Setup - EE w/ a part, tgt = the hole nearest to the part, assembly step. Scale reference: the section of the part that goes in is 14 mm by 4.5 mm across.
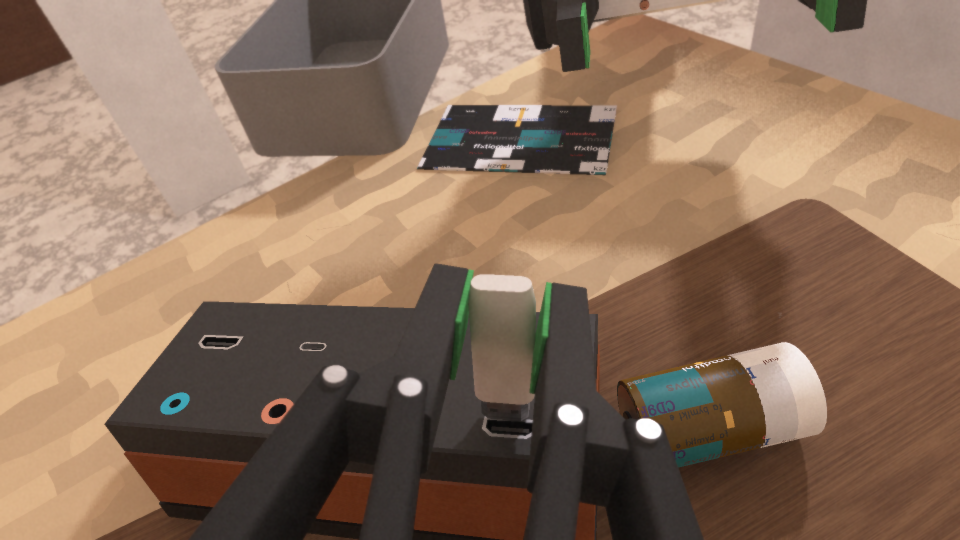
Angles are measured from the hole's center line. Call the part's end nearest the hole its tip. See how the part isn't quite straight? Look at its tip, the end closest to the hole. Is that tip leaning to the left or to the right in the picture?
Left
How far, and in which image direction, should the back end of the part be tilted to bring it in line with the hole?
4° to the left
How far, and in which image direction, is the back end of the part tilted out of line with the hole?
4° to the right
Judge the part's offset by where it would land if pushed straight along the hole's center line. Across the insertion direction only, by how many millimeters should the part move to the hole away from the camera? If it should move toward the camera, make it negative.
-4 mm
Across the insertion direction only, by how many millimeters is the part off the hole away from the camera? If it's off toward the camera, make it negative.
+4 mm
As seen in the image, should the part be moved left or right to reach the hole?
Right
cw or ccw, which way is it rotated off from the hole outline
ccw
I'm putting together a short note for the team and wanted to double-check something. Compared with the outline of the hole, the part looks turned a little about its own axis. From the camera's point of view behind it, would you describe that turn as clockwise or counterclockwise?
Counterclockwise
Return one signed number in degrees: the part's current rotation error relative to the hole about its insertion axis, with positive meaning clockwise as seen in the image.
-2
